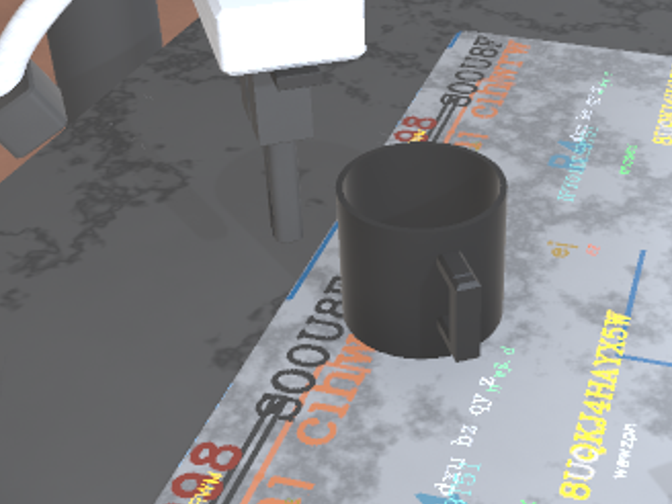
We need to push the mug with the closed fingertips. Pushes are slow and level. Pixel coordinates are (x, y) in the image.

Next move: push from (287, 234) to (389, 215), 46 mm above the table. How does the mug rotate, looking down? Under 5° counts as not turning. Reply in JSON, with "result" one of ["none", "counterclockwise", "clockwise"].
{"result": "clockwise"}
